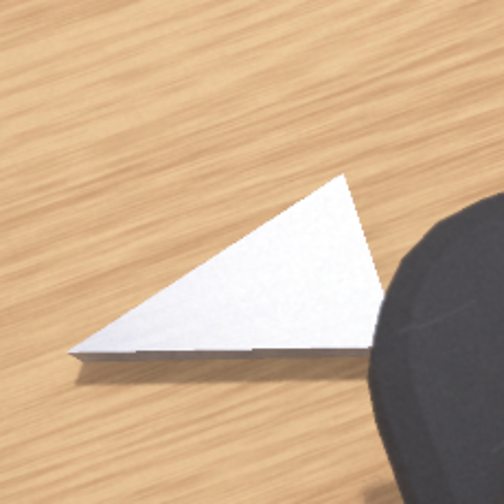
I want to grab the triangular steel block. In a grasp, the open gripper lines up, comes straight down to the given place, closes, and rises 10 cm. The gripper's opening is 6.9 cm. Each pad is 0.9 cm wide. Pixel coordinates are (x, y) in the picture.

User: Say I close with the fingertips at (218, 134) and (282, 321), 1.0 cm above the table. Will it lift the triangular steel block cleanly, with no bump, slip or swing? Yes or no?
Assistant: No
